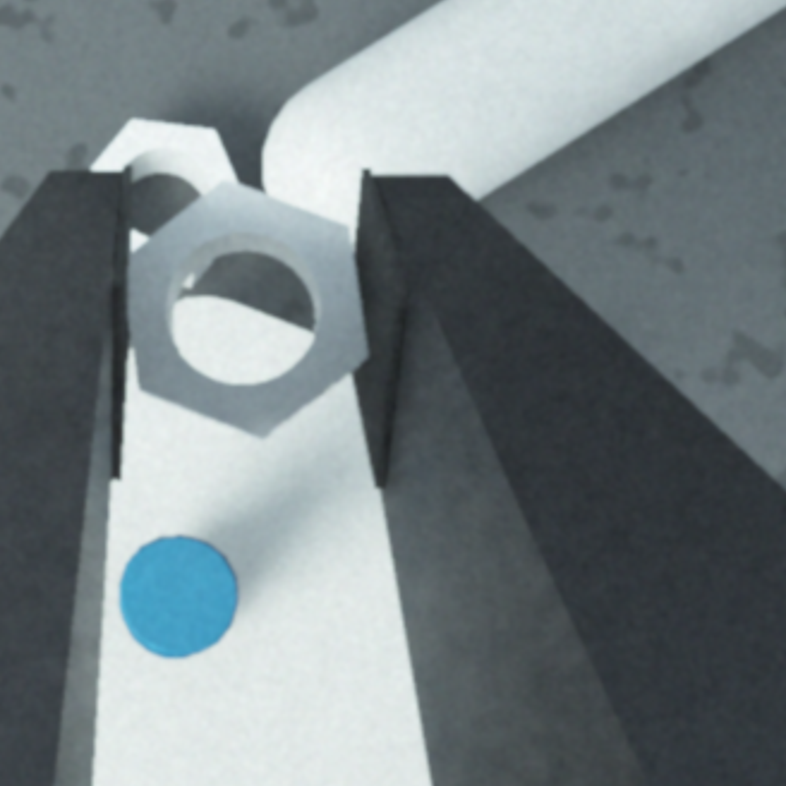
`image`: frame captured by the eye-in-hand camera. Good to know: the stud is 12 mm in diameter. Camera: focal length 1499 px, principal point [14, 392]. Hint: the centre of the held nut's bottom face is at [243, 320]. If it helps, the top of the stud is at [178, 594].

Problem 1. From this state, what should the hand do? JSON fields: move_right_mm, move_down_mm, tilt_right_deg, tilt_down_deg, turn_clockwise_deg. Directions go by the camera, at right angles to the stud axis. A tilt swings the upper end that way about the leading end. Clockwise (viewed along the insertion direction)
{"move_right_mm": -6.1, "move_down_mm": 24.0, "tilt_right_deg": 4, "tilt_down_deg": -7, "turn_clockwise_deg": 0}
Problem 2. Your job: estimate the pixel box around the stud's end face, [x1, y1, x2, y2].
[119, 534, 238, 654]
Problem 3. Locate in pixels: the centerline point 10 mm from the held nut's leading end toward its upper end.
[242, 308]
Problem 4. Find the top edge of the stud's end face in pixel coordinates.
[177, 534]
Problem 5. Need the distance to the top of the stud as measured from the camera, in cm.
14.7 cm
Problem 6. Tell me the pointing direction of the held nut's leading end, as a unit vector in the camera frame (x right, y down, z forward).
[0.16, 0.06, 0.99]
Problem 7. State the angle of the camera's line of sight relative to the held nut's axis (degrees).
6 degrees
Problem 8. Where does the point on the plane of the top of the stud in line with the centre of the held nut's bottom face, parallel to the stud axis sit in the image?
[235, 350]
